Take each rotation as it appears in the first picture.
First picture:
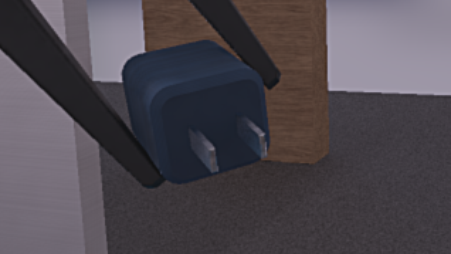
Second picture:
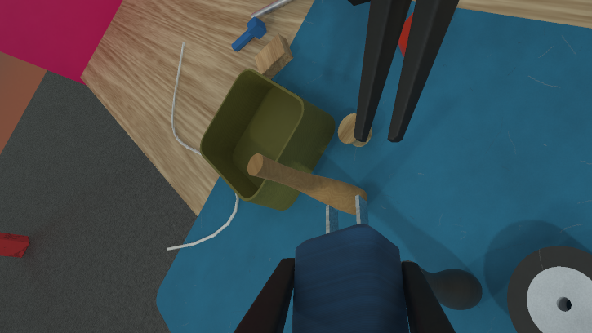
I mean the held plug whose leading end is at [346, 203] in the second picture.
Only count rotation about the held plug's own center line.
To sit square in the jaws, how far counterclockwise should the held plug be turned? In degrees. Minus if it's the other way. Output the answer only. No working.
31
